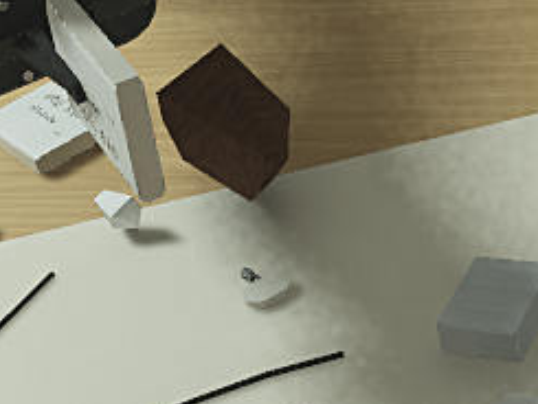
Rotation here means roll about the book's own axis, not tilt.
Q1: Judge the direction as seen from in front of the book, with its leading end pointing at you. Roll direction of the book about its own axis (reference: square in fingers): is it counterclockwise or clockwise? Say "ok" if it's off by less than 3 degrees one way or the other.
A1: clockwise
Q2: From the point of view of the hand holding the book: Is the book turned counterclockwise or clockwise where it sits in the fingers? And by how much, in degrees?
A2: counterclockwise, 4 degrees
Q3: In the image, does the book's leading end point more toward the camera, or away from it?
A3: toward
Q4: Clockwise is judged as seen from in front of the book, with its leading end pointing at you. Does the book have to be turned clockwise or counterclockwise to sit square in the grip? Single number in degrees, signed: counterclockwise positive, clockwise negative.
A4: 4
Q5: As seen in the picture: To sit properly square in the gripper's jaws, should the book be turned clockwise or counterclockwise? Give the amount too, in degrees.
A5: counterclockwise, 4 degrees
